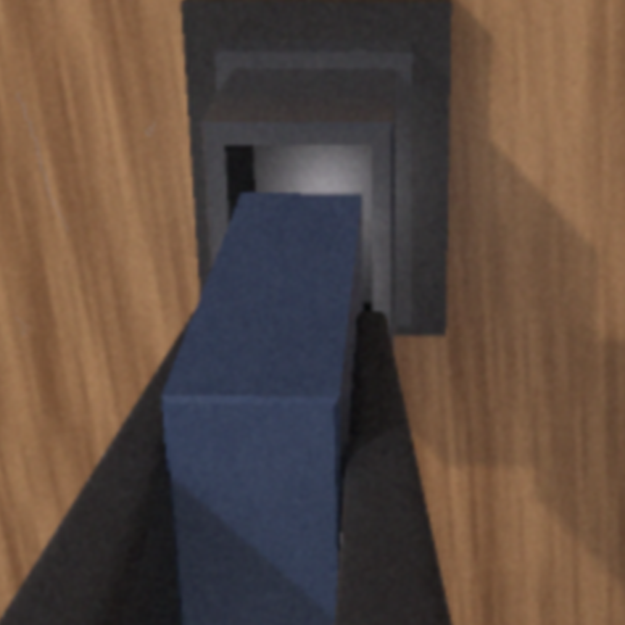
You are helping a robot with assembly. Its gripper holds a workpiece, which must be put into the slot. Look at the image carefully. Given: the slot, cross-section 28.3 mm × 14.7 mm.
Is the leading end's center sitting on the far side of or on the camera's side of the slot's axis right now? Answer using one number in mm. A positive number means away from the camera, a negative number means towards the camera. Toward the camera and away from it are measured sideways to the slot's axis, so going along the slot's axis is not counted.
-0.3
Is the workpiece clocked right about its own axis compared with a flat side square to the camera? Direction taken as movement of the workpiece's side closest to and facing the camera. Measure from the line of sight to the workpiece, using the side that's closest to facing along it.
No
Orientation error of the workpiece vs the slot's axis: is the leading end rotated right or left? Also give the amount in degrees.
Right, 1°
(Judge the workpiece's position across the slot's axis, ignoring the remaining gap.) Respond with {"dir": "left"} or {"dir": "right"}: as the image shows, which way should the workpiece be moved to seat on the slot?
{"dir": "left"}
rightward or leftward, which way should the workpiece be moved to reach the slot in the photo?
leftward
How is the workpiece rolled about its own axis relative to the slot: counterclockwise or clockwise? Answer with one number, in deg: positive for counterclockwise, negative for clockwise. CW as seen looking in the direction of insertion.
0
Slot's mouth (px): [301, 271]
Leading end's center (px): [305, 308]
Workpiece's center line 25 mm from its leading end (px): [265, 520]
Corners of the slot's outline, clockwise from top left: [224, 145], [371, 145], [373, 388], [237, 388]
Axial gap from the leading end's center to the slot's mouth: 6.7 mm
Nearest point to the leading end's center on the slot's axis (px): [294, 309]
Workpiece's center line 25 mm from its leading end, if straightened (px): [268, 518]
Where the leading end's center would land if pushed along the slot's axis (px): [312, 271]
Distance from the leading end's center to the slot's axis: 1.1 mm
